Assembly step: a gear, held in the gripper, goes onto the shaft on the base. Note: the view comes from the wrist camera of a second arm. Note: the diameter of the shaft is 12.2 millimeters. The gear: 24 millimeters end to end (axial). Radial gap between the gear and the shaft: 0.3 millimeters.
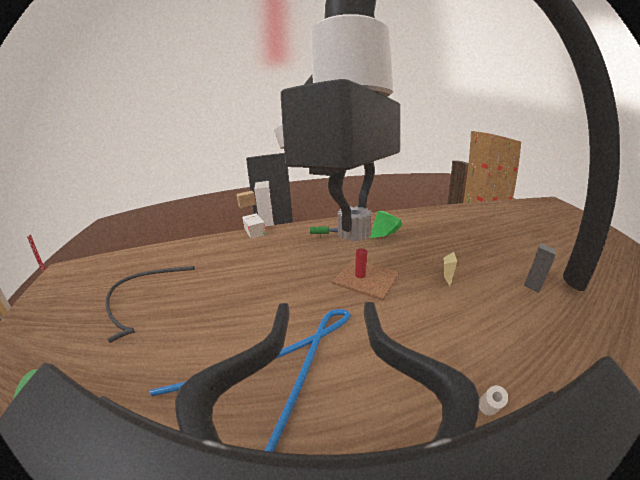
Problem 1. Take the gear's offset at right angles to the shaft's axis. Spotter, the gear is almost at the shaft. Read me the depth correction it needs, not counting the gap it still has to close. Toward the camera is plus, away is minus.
+4.1 mm
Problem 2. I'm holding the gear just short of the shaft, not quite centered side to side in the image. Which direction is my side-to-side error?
Leftward.
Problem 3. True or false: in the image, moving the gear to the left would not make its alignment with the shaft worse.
False
